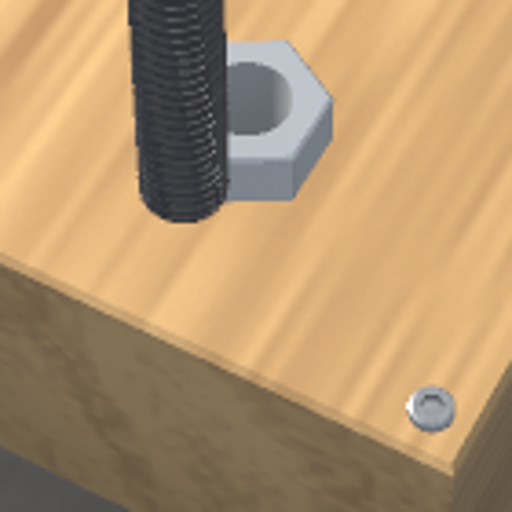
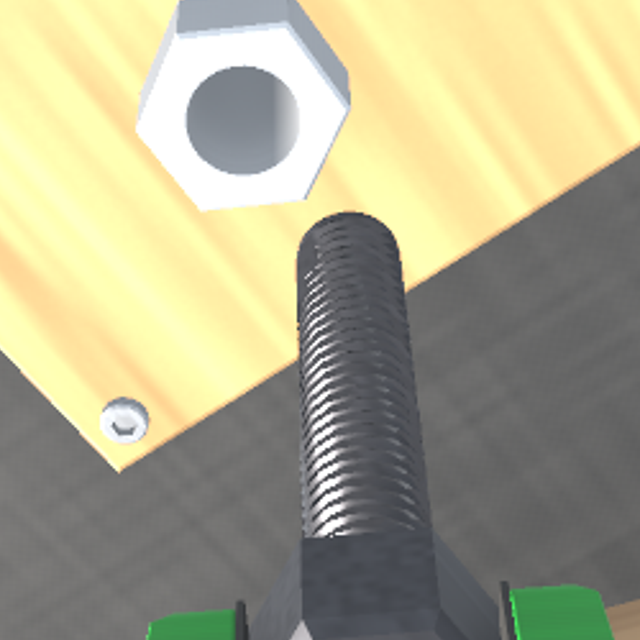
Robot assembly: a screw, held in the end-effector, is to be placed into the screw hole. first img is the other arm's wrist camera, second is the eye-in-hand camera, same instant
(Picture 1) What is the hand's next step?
Move the screw 7.3 mm to the right and 13.8 mm away from the viewer. Then slide it straight in.
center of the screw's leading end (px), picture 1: (184, 189)
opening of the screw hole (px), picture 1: (247, 98)
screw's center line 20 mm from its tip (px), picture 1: (179, 79)
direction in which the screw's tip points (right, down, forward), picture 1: [0.02, 0.55, 0.84]
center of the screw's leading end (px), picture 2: (348, 257)
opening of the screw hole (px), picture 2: (243, 121)
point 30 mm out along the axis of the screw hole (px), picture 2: (239, 291)
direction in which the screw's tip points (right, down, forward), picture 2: [0.00, -0.67, 0.75]
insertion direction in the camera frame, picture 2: [0.00, -0.67, 0.75]
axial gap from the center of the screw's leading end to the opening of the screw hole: 2.4 mm
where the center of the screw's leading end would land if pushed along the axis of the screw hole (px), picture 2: (347, 244)
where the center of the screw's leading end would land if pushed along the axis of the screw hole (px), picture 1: (184, 201)
